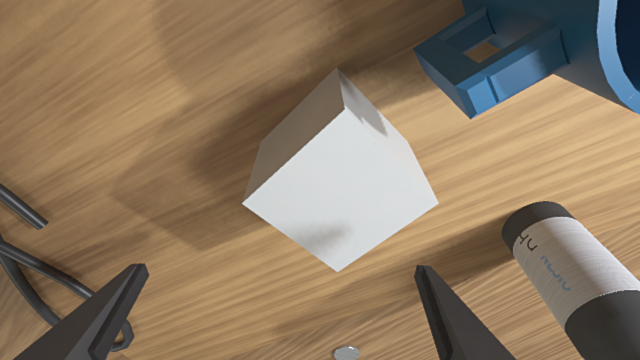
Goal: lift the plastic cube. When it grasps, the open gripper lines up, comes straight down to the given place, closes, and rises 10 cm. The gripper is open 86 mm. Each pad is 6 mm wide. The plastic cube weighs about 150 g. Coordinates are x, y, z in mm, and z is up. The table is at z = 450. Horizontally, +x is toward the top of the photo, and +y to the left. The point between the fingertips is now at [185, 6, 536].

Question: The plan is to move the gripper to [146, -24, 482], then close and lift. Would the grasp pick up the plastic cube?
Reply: No
